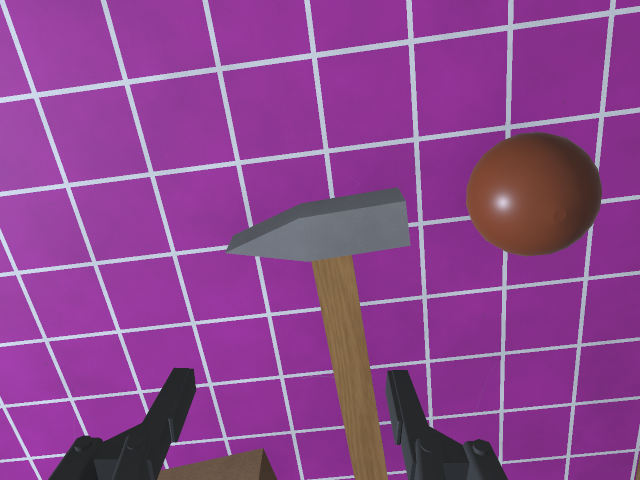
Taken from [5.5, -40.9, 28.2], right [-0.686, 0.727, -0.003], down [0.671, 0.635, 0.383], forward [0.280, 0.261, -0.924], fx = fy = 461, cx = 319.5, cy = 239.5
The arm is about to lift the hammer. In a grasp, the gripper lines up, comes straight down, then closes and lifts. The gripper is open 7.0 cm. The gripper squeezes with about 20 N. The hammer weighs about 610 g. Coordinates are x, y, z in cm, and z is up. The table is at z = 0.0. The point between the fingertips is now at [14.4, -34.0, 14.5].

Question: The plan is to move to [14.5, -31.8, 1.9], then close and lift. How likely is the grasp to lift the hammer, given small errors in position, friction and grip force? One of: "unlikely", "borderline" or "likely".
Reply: borderline

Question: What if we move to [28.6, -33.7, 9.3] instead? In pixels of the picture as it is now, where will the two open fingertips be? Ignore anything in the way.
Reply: [69, 468] and [194, 469]

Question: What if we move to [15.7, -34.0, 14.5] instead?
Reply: [174, 398] and [361, 400]

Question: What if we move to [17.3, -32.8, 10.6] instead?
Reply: [199, 373] and [348, 375]

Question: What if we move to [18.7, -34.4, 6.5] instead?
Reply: [178, 324] and [305, 325]

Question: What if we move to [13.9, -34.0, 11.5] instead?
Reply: [220, 325] and [385, 327]

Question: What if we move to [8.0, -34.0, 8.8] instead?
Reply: [316, 208] and [475, 209]

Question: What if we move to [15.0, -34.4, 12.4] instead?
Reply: [193, 348] and [364, 350]

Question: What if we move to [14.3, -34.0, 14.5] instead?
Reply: [197, 377] and [388, 379]
